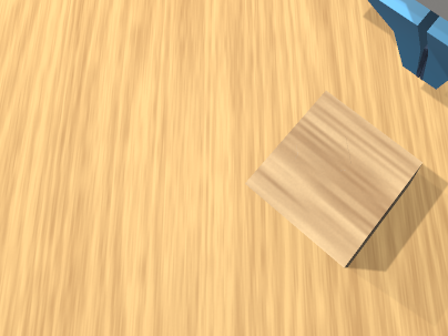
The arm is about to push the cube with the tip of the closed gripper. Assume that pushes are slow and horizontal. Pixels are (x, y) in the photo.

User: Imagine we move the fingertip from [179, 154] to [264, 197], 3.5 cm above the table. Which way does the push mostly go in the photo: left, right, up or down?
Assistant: right

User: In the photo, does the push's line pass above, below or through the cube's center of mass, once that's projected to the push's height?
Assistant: Below it

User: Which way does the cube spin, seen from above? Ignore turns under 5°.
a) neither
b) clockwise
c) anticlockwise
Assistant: c
